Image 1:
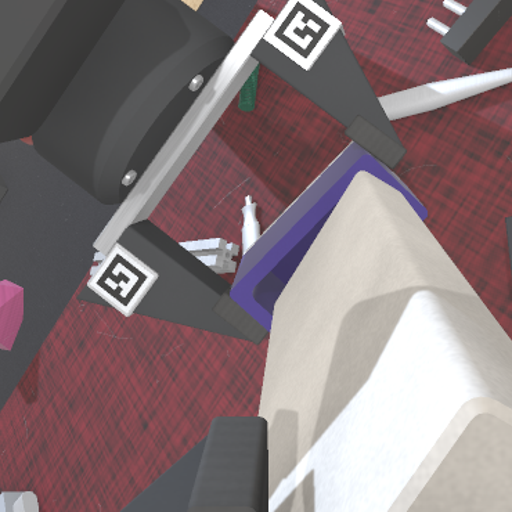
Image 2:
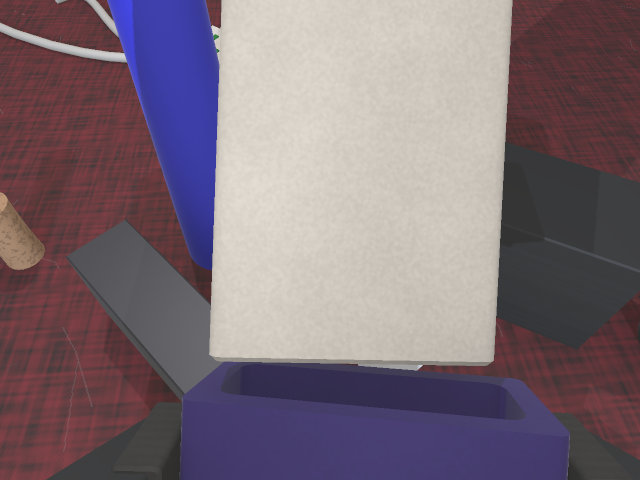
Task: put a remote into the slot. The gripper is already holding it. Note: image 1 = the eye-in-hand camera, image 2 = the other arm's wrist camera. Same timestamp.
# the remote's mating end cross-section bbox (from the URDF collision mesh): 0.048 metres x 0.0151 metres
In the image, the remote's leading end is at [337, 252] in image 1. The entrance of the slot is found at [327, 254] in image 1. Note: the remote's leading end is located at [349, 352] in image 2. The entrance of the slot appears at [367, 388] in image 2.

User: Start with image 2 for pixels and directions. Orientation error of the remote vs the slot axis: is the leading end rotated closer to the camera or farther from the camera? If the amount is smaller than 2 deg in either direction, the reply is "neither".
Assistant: neither

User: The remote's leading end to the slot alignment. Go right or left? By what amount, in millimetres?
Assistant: right, 3.5 mm

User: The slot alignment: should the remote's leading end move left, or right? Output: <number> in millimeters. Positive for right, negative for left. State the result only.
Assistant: 3.5

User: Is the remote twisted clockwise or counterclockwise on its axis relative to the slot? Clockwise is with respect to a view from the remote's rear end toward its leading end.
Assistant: counterclockwise

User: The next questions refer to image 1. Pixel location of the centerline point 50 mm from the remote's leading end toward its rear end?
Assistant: [348, 320]

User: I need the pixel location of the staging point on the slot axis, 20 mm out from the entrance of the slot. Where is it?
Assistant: [329, 275]

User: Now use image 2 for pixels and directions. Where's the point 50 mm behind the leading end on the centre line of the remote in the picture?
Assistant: [361, 71]

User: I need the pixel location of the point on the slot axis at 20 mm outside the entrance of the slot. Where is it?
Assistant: [372, 275]

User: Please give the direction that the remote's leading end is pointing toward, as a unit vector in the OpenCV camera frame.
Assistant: [-0.04, 1.00, 0.03]

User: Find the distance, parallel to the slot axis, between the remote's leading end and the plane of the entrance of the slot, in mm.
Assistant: 5.9 mm

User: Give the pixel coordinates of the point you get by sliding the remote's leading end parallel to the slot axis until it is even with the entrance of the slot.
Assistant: [348, 385]

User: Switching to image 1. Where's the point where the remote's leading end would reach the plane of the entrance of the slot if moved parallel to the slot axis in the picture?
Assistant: [336, 246]

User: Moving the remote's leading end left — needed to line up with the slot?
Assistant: yes
